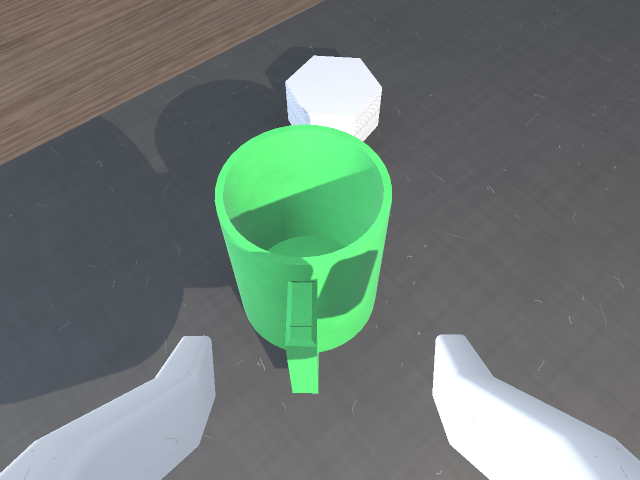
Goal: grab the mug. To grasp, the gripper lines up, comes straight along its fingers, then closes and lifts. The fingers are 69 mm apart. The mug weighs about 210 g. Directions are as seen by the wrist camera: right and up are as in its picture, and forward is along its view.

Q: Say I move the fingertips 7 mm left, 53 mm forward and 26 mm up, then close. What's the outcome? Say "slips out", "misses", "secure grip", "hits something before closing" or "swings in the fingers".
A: secure grip
